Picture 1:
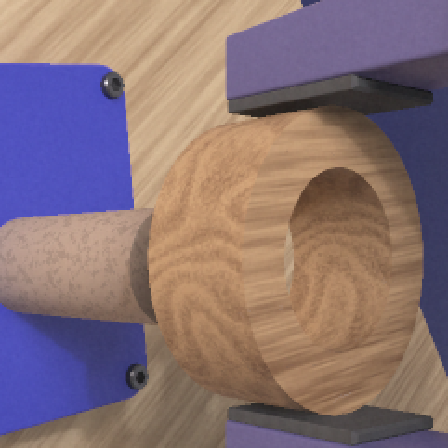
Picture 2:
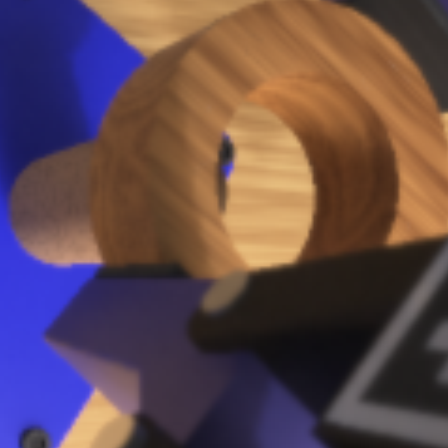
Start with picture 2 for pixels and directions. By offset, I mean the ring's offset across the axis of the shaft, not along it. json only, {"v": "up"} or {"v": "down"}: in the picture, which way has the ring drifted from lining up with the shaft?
{"v": "down"}

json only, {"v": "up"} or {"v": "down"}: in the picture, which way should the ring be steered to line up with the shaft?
{"v": "up"}

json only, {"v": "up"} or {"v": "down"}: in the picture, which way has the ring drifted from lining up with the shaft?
{"v": "down"}

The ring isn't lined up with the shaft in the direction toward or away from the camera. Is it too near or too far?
Too far
